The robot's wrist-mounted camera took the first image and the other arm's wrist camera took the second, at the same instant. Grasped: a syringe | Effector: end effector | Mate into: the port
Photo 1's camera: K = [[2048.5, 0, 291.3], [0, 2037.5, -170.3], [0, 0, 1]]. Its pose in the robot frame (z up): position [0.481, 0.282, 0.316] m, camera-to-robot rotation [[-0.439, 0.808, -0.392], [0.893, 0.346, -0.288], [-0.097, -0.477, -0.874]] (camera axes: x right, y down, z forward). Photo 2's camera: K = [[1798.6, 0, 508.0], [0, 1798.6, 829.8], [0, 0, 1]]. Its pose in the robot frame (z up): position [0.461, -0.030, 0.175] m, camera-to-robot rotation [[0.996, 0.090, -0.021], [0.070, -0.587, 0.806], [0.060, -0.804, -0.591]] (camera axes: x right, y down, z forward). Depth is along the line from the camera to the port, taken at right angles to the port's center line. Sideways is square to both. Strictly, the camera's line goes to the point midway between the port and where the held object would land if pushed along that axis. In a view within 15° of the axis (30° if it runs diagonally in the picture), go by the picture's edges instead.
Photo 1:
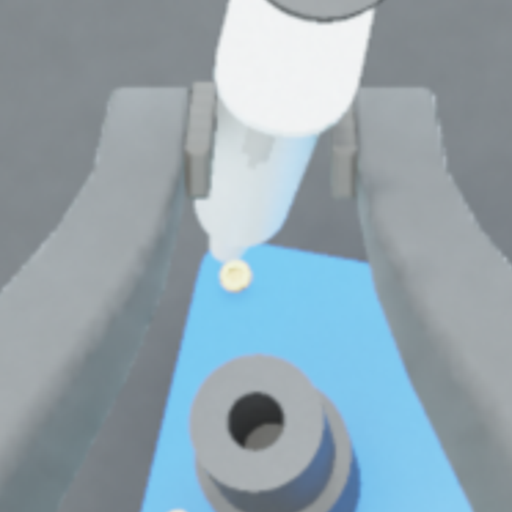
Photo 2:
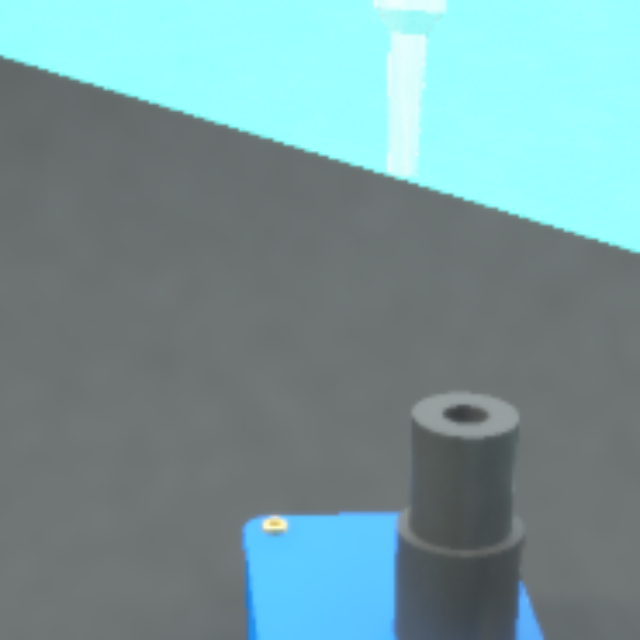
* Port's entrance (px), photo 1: (255, 421)
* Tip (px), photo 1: (228, 244)
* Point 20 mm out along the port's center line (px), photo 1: (236, 382)
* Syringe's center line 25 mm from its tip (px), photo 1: (244, 191)
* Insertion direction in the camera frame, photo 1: [0.10, 0.48, 0.87]
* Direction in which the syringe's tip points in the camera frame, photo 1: [-0.09, 0.39, 0.91]
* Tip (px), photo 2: (402, 173)
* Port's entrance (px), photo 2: (465, 414)
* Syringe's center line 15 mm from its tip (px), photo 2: (407, 58)
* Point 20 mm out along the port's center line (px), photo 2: (472, 287)
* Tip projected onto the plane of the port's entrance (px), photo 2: (396, 419)
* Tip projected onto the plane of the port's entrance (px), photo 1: (264, 331)

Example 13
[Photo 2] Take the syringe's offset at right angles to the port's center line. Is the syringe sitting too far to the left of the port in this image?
Yes

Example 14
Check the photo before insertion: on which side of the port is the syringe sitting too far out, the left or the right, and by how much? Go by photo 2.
The left, 10.7 mm

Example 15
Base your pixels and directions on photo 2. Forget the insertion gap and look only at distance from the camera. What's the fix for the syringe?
Move it away from the camera.

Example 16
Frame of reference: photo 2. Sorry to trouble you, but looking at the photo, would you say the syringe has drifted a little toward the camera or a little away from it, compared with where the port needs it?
toward

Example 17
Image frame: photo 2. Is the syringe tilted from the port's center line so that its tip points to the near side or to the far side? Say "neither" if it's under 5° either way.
Near side

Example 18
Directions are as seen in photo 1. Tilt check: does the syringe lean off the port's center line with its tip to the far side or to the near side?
Far side

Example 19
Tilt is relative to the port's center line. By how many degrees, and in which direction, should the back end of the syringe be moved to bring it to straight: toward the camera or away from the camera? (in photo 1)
9.5°, away from the camera
